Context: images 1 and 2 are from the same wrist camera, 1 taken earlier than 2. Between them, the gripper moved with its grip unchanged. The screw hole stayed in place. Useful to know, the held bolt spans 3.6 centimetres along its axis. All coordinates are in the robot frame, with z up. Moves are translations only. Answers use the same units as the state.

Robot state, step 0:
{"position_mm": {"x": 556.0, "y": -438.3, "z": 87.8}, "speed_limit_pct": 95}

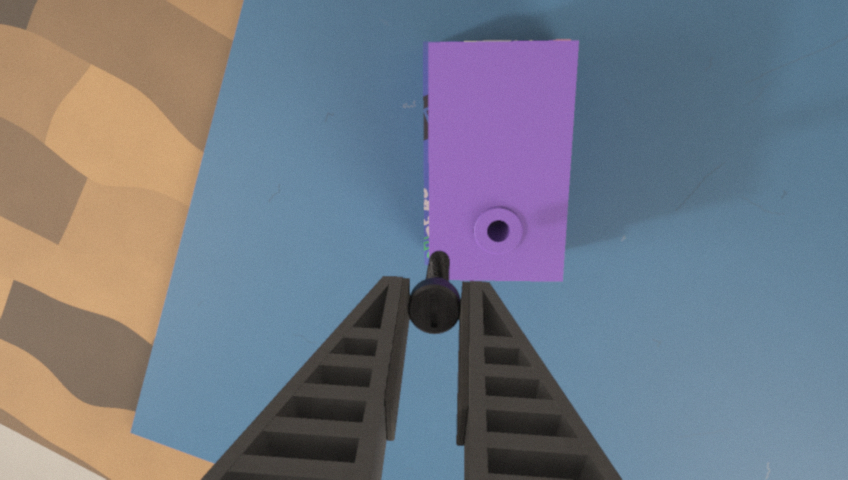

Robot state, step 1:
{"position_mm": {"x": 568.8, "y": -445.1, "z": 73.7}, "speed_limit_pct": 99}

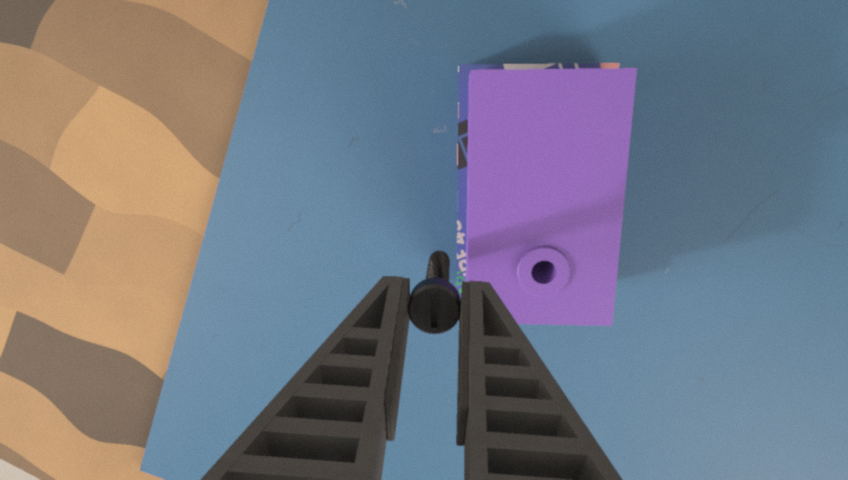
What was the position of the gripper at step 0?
{"x": 556.0, "y": -438.3, "z": 87.8}
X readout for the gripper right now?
568.8
